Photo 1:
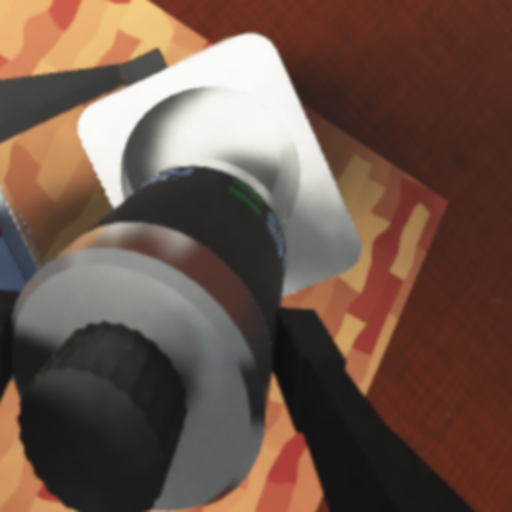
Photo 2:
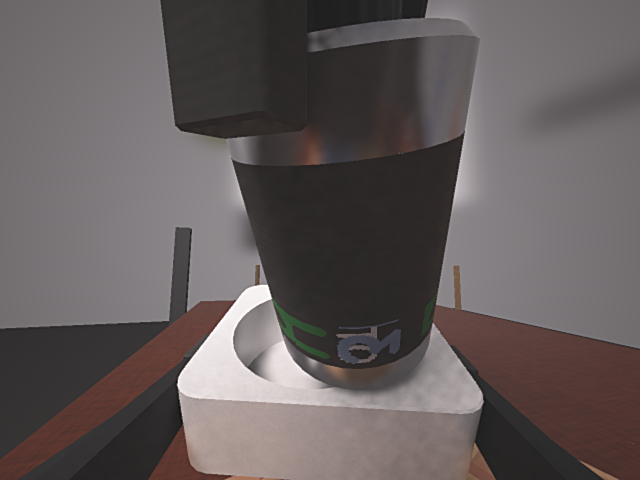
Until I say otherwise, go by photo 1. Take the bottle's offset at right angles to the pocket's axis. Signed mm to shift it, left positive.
-6 mm
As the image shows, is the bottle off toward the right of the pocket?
No
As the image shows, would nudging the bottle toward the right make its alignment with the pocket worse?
No
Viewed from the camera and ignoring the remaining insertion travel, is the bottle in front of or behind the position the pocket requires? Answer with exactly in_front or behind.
behind
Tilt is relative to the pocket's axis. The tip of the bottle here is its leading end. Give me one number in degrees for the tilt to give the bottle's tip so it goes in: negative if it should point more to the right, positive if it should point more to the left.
+17°
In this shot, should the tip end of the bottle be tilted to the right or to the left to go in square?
It should be tilted to the left.
